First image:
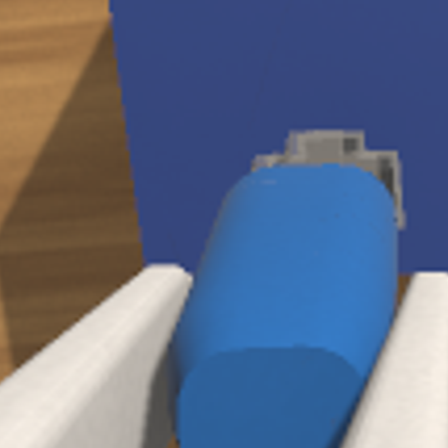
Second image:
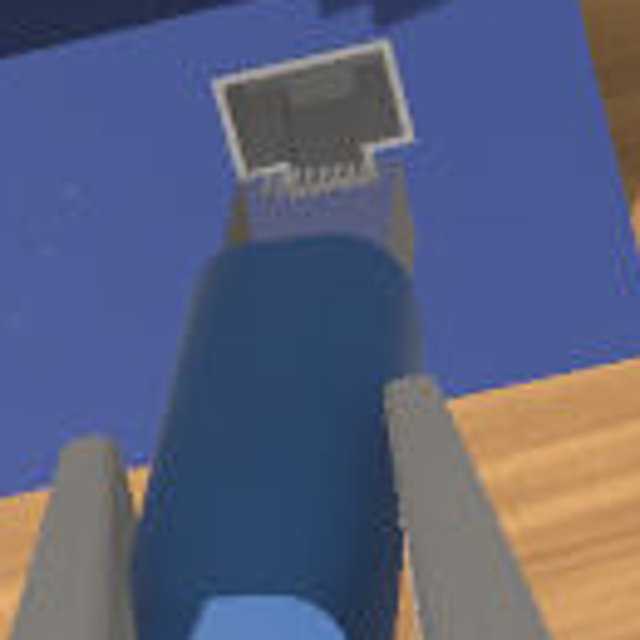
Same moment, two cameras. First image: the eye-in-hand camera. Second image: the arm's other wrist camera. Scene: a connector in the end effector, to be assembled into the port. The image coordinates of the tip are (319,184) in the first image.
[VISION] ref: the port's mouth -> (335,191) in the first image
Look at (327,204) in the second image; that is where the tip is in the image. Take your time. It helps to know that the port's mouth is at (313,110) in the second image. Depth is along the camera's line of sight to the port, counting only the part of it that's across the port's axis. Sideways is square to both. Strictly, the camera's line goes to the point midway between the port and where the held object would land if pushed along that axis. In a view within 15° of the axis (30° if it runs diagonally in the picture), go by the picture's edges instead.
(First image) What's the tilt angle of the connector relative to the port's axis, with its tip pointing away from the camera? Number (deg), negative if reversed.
7
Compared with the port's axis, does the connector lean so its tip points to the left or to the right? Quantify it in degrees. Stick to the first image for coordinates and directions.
left, 5 degrees
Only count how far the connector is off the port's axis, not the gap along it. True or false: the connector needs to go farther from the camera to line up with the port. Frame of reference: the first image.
True
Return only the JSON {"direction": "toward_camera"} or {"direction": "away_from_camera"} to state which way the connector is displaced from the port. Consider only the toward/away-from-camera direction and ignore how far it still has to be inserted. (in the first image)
{"direction": "toward_camera"}
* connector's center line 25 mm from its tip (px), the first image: (301,277)
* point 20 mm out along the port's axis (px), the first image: (295,274)
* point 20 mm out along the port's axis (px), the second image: (322,228)
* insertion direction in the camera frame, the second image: [0.04, -0.25, 0.97]
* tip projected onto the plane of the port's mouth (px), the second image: (323,158)
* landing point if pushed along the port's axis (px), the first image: (334,155)
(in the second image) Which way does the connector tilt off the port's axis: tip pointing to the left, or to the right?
right
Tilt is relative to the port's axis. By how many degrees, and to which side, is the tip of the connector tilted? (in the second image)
7° to the right
